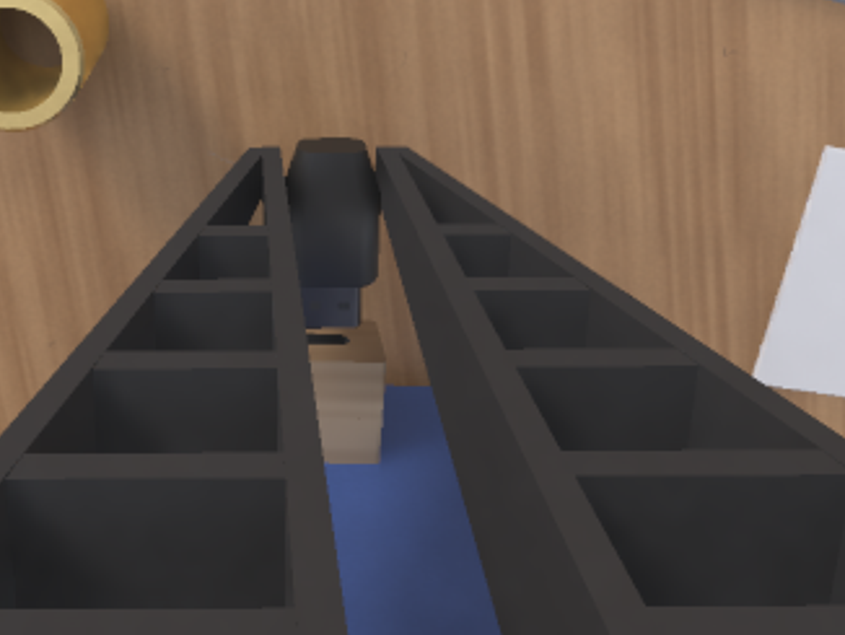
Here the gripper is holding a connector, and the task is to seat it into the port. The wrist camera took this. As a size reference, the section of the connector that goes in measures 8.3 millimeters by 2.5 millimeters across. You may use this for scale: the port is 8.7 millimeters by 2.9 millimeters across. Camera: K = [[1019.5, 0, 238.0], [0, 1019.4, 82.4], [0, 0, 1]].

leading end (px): (328, 324)
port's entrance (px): (316, 339)
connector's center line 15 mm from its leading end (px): (330, 215)
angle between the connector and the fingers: 90.0 degrees
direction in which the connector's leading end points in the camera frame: [0.01, 0.96, 0.28]
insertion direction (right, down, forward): [-0.03, 0.97, 0.25]
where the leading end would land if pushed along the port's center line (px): (326, 348)
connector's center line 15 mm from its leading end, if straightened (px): (334, 214)

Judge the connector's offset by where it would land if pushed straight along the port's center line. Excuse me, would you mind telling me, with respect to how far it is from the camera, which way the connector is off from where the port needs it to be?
Too near the camera

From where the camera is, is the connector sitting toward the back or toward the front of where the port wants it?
front

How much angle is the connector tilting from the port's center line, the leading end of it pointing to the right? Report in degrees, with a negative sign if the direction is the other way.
2.0
